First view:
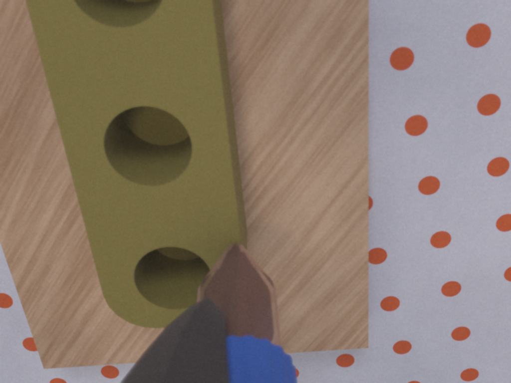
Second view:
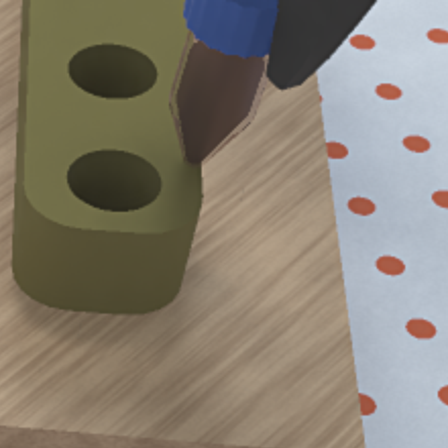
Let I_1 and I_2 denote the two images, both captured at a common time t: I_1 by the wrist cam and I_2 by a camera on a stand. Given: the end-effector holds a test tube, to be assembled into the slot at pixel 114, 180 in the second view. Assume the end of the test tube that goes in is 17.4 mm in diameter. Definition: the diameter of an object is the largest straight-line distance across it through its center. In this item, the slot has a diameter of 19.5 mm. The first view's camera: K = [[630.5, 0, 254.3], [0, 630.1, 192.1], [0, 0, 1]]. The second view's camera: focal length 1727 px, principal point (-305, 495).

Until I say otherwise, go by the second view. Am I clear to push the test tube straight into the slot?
No. Tilt the test tube's back end 3° to the left and 4° further from the camera, pivoting on its leading end. Move the test tube 15 mm to the left and 10 mm nearer to the camera. Then push it straight in.
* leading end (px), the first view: (235, 250)
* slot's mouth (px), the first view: (173, 279)
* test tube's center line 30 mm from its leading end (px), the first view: (238, 344)
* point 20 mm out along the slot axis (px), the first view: (162, 334)
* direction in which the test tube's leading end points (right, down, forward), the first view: [-0.04, -0.56, 0.83]
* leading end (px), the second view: (193, 160)
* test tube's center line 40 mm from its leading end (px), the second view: (243, 9)
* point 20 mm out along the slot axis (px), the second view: (129, 102)
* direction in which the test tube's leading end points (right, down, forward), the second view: [0.00, 0.56, 0.83]
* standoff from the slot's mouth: 0 mm
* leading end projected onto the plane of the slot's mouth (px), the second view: (193, 161)
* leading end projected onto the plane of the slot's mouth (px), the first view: (235, 249)
